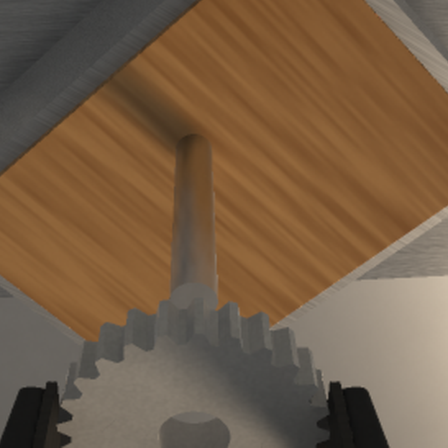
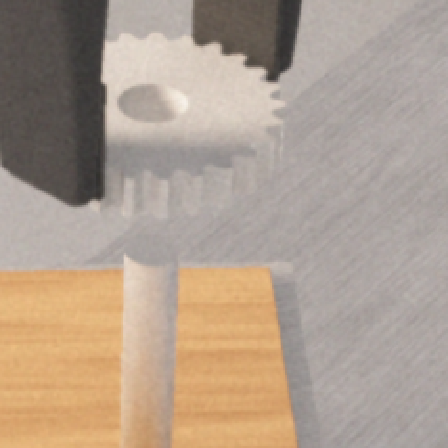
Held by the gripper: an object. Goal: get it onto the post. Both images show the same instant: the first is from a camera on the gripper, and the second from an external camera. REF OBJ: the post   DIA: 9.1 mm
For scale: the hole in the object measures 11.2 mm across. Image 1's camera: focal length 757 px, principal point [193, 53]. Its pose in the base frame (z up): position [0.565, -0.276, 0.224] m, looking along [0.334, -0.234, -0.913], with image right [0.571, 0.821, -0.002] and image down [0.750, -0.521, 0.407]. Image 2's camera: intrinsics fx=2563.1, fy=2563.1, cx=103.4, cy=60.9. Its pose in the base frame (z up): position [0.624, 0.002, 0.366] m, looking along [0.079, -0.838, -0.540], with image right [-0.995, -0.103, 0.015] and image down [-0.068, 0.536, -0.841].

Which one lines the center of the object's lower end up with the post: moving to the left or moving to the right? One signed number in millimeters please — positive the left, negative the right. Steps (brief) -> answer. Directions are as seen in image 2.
Leading end at [150, 140], post at [152, 250]
Gap along the axis ≈ 21.3 mm
Pushed straight on, it lands at [147, 248]
Its miss has a component of 4.8 px to the left
Scale that way ≈ 6.11 px/mm
Offset = 4.8 / 6.11 = 0.8 mm
So: -0.8
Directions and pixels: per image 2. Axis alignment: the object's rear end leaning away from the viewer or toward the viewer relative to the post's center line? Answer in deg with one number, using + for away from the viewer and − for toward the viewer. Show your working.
Leading end at [150, 140]
10 mm back along its center line: [152, 88]
If it were straight, that would be at [152, 88]
The difference has a component of 0.1 px away from the viewer
At about 3.49 px/mm, that's 0.1 / 3.49 = 0.0 mm
Its rear end leans asin(0.0 / 10) = 0° that way
So: 0
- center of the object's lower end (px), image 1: [194, 398]
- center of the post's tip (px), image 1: [193, 301]
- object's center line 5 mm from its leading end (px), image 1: [194, 425]
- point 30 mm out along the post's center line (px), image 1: [193, 441]
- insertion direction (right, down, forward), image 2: [-0.01, 0.84, 0.54]
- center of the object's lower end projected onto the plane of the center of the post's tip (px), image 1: [194, 305]
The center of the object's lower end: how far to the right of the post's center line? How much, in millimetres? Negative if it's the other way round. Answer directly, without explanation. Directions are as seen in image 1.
0.1
